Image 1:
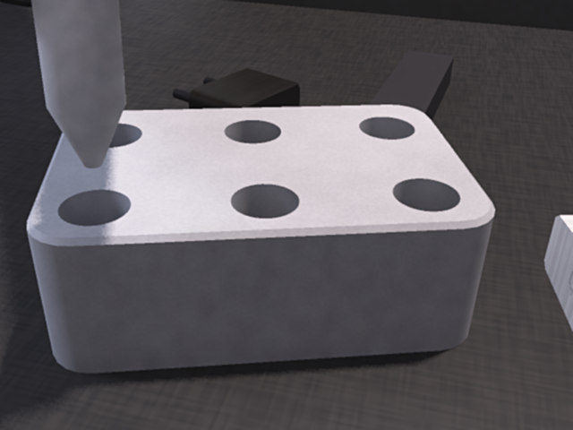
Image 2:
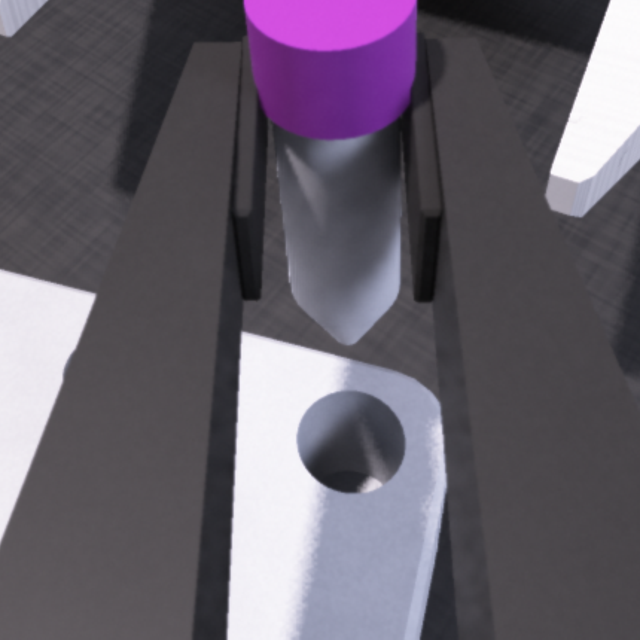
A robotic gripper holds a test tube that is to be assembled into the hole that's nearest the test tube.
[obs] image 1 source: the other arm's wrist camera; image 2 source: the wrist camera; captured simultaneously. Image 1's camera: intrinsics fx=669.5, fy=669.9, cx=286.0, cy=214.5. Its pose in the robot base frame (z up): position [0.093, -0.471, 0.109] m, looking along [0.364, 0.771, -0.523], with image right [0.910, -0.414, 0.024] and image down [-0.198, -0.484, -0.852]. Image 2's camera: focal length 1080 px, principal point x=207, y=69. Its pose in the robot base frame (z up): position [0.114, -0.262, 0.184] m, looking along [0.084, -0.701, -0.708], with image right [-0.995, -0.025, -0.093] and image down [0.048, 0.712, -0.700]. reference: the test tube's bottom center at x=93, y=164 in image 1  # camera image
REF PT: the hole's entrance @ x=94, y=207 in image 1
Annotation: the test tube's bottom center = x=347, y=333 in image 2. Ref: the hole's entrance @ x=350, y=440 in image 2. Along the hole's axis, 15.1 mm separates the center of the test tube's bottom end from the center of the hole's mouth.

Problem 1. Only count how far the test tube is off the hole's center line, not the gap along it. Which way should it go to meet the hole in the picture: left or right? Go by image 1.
Left
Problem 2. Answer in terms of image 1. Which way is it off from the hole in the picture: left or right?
Right
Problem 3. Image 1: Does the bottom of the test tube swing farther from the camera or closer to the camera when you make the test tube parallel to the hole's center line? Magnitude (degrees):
2 degrees closer
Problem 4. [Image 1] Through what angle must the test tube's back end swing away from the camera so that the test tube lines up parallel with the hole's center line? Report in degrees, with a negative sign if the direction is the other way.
2
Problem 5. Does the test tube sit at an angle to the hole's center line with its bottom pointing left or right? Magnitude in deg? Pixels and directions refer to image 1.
2 degrees left
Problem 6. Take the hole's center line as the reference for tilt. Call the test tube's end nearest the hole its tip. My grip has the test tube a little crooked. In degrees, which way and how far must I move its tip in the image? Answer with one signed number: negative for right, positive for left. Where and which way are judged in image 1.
-2°
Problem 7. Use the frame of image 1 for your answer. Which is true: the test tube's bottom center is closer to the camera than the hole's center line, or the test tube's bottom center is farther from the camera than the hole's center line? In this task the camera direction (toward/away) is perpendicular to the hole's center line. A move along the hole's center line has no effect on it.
closer
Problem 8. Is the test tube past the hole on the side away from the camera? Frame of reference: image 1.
No
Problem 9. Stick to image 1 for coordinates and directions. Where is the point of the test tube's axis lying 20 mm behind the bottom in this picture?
x=83, y=70
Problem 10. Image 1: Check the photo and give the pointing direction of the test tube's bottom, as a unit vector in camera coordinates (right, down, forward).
[-0.06, 0.84, 0.54]
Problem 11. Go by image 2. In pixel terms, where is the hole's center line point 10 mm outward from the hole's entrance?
x=350, y=407
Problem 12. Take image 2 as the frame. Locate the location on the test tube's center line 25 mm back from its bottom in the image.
x=341, y=225
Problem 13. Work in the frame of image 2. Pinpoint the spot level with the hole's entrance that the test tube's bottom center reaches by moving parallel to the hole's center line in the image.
x=347, y=385
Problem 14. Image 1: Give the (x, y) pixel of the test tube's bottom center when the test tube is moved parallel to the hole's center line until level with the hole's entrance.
x=102, y=226
